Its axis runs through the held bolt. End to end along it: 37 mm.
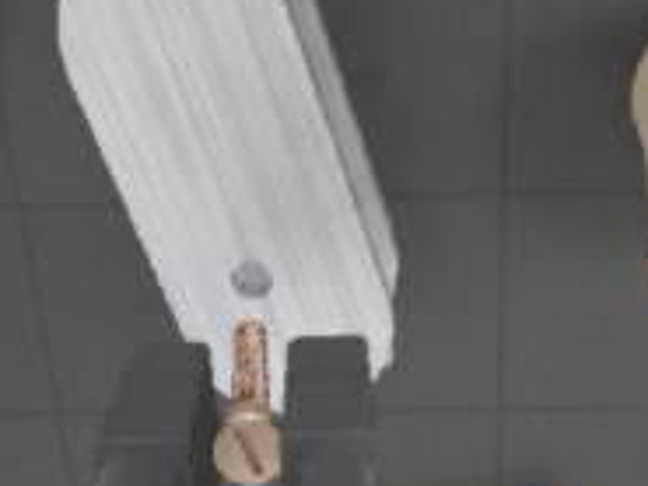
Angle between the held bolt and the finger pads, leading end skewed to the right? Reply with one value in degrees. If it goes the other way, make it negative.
-3.0

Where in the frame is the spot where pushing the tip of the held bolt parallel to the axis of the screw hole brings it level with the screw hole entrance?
(260, 298)

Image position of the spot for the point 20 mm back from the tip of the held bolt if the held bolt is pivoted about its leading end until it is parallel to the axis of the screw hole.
(230, 402)

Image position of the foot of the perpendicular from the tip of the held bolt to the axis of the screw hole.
(240, 315)

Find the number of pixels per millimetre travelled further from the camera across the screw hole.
6.0

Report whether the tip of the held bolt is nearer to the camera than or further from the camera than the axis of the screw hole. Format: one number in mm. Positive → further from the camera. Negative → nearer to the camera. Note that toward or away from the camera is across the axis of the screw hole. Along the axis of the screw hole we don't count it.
2

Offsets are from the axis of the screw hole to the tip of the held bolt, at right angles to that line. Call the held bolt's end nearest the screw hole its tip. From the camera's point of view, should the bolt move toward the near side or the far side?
Toward the near side.

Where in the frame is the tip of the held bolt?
(250, 333)

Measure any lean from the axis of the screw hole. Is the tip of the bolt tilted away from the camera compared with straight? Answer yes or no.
yes

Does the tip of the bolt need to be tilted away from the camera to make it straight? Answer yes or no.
no

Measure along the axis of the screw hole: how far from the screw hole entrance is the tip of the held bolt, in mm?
12 mm

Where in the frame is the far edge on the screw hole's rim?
(246, 298)

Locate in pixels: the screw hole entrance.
(251, 280)

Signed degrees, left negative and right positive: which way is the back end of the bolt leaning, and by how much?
+5.5°

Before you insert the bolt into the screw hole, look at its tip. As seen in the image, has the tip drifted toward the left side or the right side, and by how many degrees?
The left side, 5.5 degrees

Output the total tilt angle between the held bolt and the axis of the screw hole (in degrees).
8.8
